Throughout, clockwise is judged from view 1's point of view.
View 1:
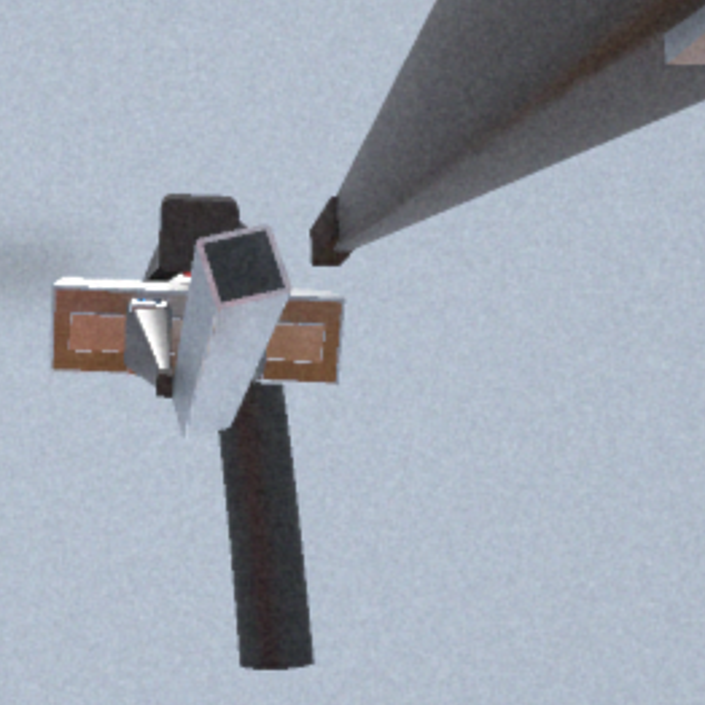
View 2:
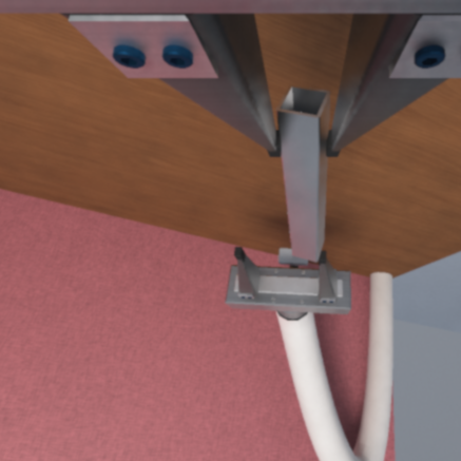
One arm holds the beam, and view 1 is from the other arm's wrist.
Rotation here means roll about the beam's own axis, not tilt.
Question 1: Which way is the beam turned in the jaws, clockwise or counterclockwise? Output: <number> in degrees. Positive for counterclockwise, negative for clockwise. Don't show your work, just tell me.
17.5
